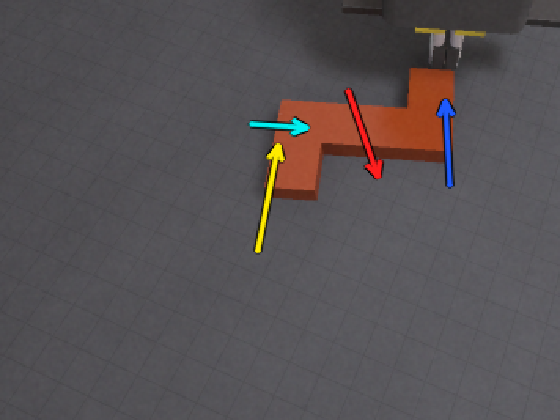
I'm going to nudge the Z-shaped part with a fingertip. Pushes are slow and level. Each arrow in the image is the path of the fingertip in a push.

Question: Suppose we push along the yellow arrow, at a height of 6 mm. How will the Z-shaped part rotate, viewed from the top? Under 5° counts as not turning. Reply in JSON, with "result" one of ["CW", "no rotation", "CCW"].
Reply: {"result": "CW"}
